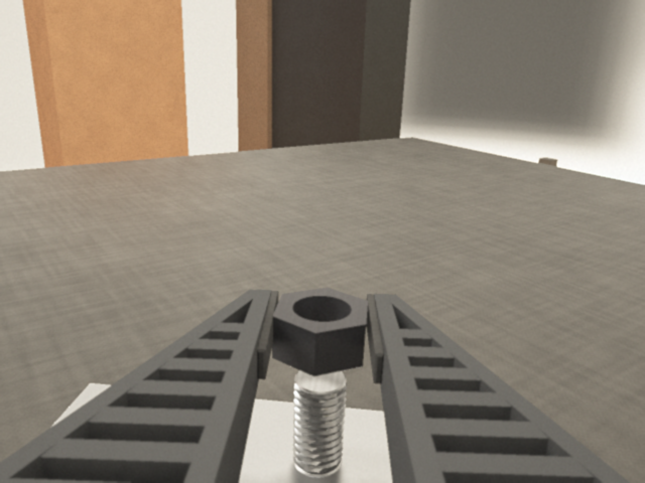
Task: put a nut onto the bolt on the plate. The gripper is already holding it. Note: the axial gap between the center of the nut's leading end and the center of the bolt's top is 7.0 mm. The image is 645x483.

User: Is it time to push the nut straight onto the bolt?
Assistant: Yes. It's lined up and straight, so slide it straight on.

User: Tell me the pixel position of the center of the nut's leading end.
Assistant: (320, 350)

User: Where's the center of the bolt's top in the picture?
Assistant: (320, 377)

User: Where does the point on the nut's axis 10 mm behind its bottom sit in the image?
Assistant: (322, 309)

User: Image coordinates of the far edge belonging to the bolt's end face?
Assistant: (321, 363)

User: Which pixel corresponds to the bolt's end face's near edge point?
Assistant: (320, 392)

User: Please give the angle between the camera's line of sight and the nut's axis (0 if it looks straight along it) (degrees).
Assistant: 60 degrees

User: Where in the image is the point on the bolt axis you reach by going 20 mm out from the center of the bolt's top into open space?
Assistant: (323, 296)

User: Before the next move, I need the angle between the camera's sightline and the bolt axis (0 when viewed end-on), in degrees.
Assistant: 57 degrees

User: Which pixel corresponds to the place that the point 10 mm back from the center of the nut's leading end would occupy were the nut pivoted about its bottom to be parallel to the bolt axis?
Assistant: (321, 308)

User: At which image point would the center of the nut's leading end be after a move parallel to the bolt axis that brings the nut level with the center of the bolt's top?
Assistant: (319, 377)
